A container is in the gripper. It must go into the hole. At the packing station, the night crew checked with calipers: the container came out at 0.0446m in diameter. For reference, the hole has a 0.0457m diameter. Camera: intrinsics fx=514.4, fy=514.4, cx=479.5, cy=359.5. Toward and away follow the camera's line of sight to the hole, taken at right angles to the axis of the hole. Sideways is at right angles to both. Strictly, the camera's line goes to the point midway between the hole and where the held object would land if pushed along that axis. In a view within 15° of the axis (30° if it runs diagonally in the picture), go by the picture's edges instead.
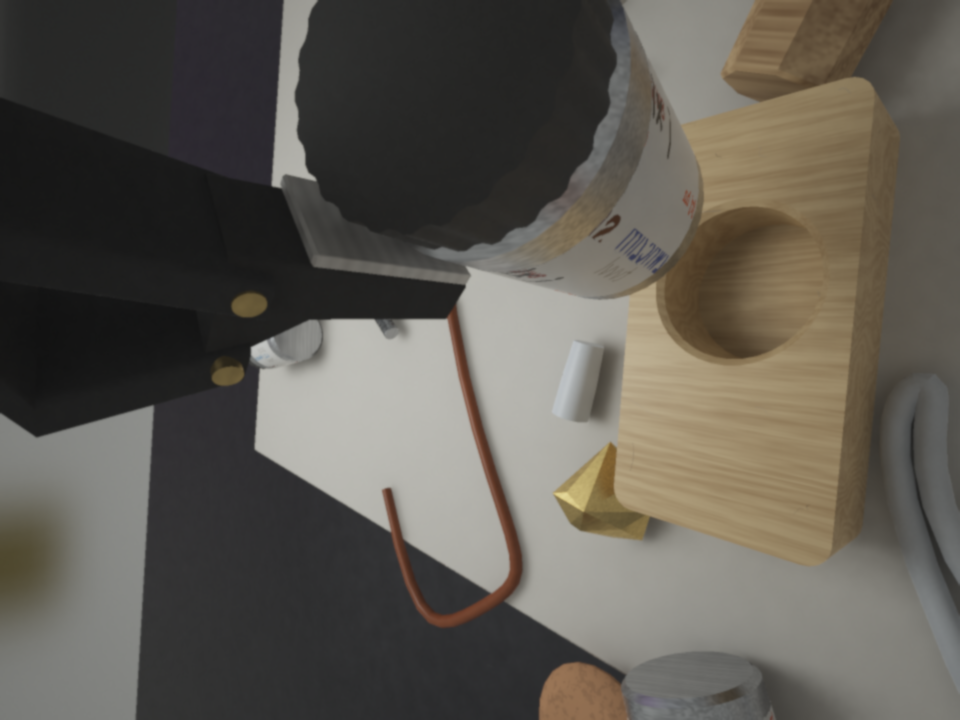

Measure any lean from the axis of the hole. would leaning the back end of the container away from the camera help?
yes
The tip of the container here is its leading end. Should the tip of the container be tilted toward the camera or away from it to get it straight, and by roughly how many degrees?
Toward the camera, 16°
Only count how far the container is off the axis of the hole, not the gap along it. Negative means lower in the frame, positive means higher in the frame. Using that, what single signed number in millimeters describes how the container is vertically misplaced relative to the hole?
+6.3 mm
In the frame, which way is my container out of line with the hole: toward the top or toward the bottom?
top
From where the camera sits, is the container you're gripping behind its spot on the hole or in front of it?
Behind
